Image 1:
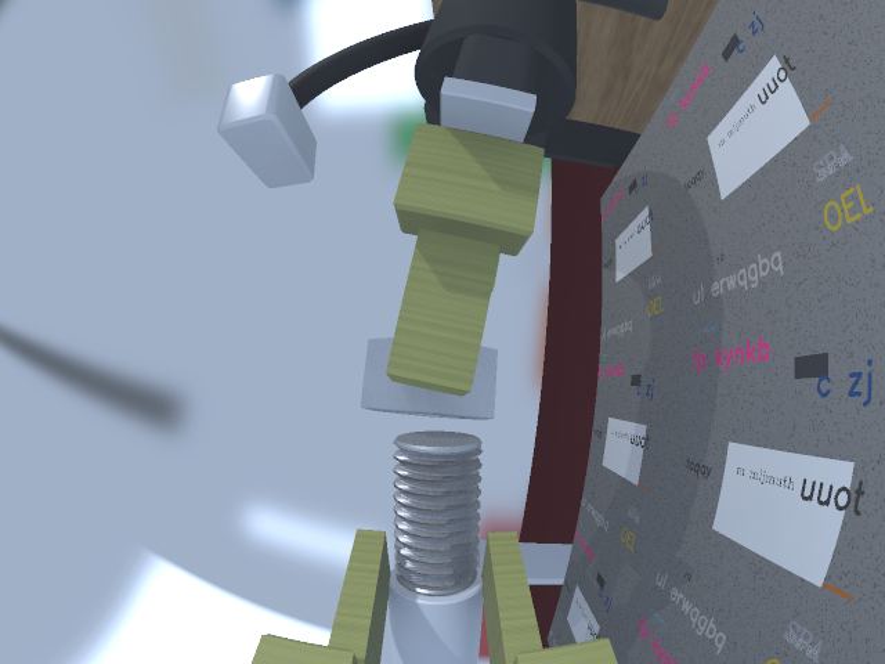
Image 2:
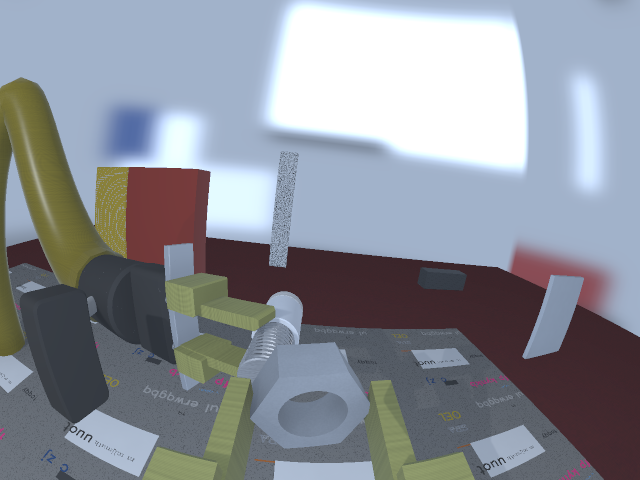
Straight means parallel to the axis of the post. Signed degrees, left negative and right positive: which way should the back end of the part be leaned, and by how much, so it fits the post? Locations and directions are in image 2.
-10°
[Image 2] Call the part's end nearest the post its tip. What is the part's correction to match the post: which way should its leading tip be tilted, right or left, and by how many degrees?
Right, 10 degrees
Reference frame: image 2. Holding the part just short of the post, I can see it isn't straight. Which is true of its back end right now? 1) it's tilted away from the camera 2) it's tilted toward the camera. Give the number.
1
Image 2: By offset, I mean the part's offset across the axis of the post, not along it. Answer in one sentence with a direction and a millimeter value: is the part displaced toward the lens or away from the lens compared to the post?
It is displaced 6 mm toward the lens.
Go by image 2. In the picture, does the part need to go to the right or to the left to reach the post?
It needs to go to the left.
